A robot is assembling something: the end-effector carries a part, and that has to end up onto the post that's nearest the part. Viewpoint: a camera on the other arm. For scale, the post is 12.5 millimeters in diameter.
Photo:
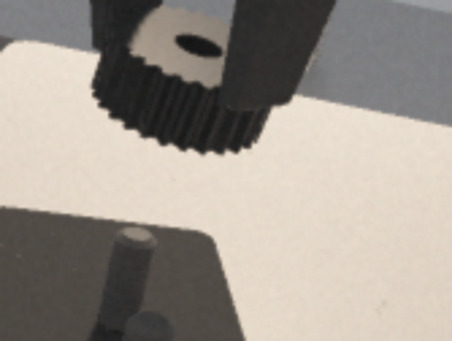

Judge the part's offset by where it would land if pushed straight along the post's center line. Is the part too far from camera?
No
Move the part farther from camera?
Yes
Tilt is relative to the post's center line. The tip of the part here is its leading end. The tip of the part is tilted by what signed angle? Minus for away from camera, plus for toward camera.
-6°
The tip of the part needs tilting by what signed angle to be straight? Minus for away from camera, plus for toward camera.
+6°
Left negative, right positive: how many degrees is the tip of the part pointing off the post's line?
-7°
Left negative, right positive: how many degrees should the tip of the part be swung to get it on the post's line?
7°
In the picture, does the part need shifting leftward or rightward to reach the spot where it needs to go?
It needs shifting leftward.
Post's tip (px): (137, 233)
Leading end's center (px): (174, 108)
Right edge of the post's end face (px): (151, 236)
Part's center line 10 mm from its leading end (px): (187, 74)
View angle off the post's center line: 64 deg
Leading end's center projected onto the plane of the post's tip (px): (139, 260)
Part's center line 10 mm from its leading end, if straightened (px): (183, 71)
